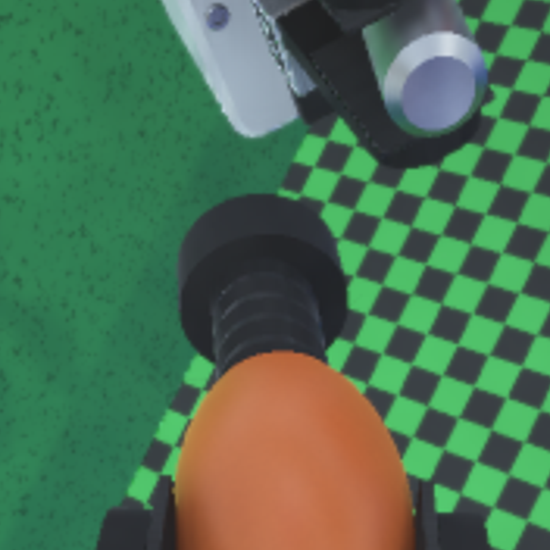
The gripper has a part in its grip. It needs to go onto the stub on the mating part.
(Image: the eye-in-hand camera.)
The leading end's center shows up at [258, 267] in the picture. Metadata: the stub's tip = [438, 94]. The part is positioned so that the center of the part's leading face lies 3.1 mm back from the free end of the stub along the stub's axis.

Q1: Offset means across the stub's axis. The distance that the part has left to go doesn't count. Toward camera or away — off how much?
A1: 16.3 mm away from the camera.

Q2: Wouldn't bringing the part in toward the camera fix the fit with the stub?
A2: Yes

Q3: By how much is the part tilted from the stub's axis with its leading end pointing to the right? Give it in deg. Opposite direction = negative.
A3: -0.8

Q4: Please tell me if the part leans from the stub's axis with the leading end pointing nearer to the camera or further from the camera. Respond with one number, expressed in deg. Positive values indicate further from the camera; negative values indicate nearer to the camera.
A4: 1.0

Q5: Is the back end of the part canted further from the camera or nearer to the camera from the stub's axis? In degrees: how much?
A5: 1.0° nearer
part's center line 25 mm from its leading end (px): [274, 378]
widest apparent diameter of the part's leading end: 162 px
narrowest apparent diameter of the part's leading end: 140 px
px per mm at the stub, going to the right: 7.8
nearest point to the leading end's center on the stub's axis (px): [442, 105]
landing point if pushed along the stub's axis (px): [257, 254]
